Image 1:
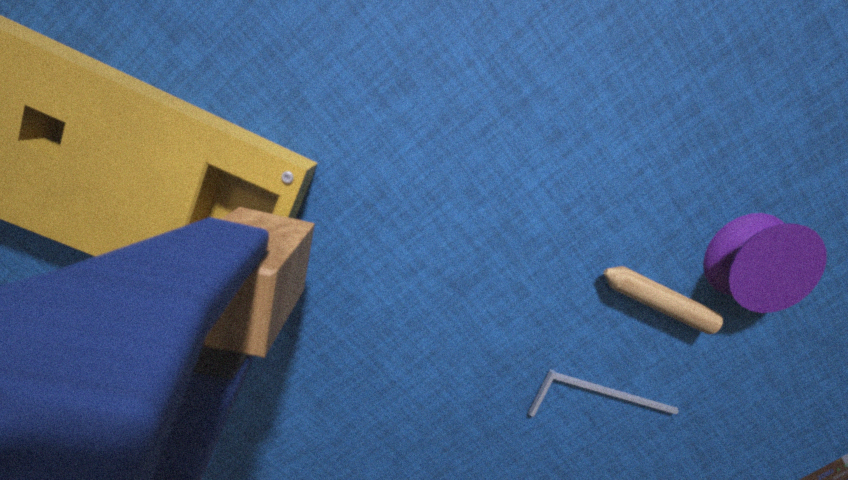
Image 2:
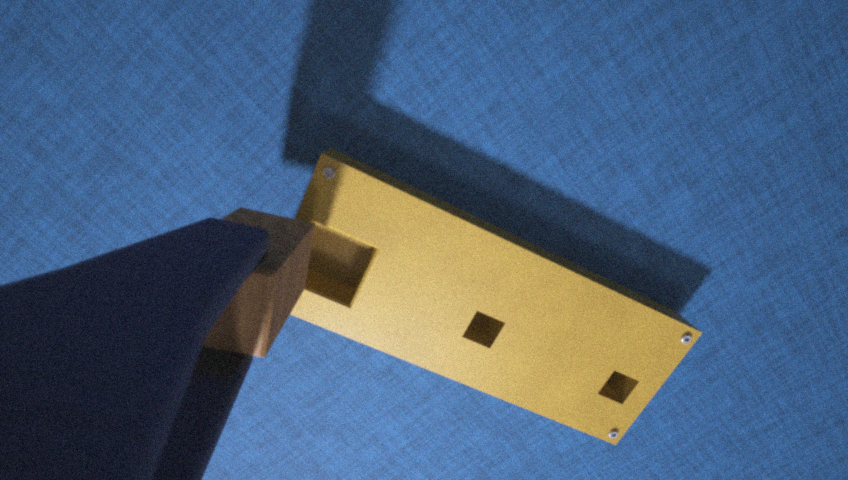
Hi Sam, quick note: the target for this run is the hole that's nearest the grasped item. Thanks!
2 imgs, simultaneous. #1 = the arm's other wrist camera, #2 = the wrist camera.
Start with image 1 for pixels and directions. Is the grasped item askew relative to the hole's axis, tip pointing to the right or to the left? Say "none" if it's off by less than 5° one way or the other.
none

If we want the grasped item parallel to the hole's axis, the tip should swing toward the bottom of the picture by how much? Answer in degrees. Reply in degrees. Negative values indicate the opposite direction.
0

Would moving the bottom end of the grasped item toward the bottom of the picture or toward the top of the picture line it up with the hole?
Up

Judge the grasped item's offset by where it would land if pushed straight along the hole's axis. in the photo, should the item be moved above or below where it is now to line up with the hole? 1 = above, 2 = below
1

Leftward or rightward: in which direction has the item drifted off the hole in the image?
Rightward

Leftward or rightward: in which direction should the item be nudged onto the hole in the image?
Leftward

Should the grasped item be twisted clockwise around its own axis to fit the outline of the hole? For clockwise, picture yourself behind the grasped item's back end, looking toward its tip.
Yes

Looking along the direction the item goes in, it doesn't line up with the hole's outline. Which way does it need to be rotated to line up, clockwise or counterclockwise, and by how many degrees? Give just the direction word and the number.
clockwise 12
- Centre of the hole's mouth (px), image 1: (231, 213)
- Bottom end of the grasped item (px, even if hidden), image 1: (273, 248)
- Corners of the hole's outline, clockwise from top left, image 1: (206, 165), (278, 197), (254, 258), (185, 229)
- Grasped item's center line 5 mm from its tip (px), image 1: (269, 253)
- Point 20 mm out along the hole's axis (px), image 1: (208, 228)
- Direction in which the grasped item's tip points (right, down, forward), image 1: [-0.03, -0.31, 0.95]
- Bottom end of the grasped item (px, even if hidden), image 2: (274, 248)
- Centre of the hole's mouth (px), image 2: (331, 264)
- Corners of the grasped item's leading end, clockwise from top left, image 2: (244, 210), (312, 224), (302, 284), (237, 271)
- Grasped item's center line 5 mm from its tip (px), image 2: (270, 253)
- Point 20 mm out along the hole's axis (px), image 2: (321, 284)
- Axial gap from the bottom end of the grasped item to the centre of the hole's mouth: 10.7 mm
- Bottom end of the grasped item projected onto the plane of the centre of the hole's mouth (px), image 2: (282, 239)
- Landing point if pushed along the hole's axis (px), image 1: (282, 239)

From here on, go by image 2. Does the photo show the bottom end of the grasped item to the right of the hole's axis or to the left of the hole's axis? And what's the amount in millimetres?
Left, 18.7 mm

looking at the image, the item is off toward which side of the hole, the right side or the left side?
the left side

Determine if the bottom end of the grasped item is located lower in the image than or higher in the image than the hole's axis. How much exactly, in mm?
Higher, 11.0 mm

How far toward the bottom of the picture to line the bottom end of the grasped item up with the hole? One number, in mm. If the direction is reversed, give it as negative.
11.0
